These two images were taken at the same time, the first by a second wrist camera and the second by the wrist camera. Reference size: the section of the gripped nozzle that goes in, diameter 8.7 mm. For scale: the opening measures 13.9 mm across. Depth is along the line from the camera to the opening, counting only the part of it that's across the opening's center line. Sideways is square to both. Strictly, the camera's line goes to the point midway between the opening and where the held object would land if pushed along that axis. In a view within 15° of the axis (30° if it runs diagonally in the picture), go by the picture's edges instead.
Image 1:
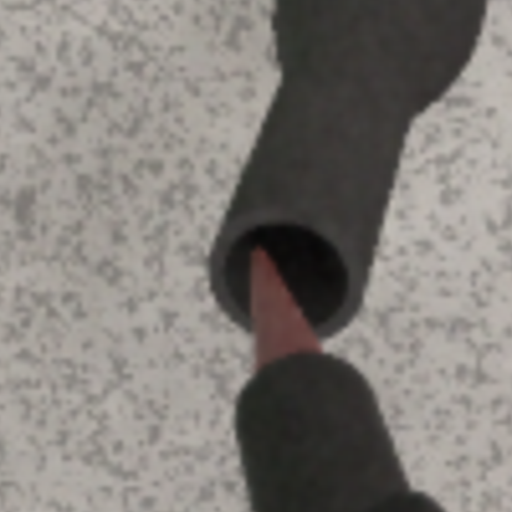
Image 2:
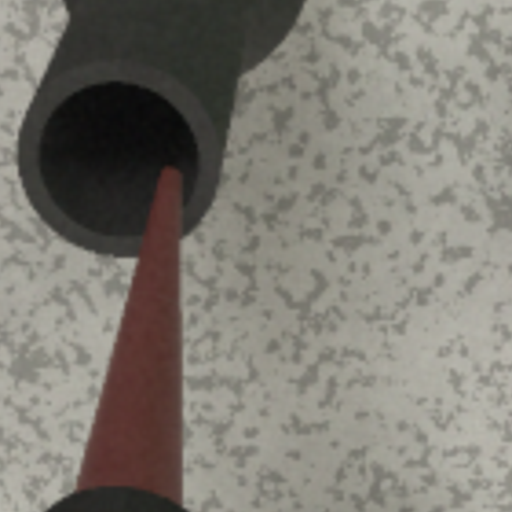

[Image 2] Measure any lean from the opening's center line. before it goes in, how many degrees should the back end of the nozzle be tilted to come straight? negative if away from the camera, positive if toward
+19°
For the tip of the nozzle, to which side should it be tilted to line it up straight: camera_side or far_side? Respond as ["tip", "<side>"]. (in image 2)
["tip", "far_side"]
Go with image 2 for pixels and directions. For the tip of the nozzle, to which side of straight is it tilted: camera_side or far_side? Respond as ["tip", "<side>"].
["tip", "camera_side"]
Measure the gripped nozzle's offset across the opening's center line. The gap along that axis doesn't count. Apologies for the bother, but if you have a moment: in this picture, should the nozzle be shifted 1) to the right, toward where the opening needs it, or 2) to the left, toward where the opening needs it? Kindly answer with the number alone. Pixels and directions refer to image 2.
2
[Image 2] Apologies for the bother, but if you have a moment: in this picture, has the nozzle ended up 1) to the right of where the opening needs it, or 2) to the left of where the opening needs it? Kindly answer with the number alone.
1
